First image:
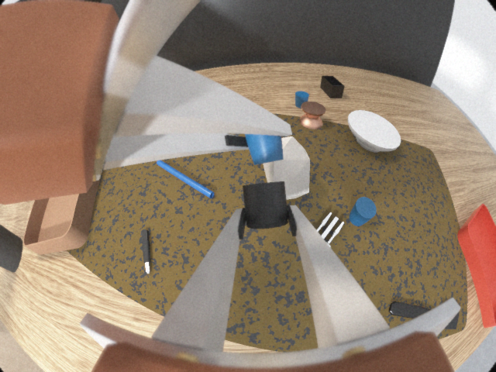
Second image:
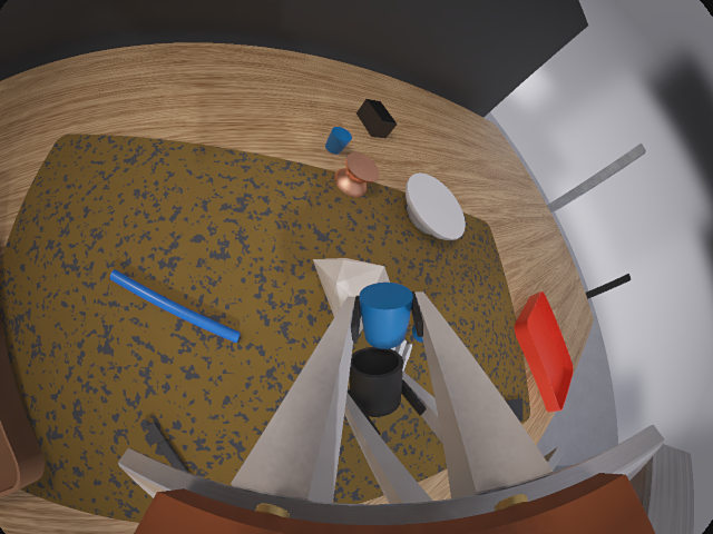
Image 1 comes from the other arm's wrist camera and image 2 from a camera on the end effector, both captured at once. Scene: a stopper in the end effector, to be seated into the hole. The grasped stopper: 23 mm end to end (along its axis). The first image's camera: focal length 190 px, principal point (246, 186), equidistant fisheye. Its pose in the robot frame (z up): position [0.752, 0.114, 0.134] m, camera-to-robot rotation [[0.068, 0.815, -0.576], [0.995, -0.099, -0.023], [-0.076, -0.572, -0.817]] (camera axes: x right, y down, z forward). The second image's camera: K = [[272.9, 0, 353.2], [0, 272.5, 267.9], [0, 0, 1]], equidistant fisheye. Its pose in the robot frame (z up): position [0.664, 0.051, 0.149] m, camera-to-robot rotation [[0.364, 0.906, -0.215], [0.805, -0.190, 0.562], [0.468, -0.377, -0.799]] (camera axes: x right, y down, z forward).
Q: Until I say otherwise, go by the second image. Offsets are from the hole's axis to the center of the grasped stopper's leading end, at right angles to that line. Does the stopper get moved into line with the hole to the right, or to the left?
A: left
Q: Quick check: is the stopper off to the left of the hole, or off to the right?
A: It's off to the right.
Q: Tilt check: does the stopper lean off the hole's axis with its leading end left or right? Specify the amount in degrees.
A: 1° left
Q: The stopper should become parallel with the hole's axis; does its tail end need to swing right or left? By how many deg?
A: 1° left
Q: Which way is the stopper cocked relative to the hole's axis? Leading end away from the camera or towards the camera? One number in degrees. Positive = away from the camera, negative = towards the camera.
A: 9
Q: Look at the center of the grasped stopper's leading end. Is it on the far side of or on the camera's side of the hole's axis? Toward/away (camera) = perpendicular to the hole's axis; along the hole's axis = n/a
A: far side
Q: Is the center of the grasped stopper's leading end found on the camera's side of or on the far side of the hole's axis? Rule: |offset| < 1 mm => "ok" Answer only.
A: far side
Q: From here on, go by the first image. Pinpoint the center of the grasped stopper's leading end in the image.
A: (268, 162)
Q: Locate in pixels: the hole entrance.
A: (263, 183)
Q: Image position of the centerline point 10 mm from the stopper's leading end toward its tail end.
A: (265, 147)
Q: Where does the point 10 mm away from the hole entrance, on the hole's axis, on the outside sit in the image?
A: (261, 168)
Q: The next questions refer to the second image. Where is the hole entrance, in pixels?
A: (375, 361)
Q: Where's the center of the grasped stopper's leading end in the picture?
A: (385, 335)
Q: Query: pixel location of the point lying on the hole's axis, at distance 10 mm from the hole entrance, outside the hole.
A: (375, 343)
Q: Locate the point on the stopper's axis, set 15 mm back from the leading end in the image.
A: (385, 309)
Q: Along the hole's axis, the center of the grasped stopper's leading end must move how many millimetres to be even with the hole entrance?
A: 13 mm
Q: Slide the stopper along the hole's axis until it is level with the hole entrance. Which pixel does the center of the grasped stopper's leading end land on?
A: (384, 358)
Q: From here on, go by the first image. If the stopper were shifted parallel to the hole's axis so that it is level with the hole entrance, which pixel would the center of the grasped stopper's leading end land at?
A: (271, 182)
